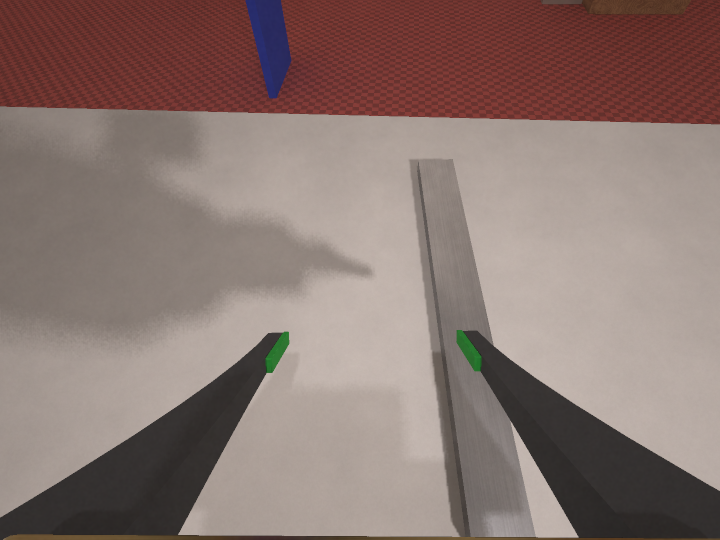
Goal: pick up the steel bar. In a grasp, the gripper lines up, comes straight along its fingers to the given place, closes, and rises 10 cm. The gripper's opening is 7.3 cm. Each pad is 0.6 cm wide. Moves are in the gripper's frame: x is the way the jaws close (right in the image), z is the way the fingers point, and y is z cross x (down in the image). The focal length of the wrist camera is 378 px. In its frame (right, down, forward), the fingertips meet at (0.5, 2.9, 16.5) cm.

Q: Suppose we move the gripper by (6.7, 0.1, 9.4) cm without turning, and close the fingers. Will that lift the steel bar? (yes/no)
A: yes
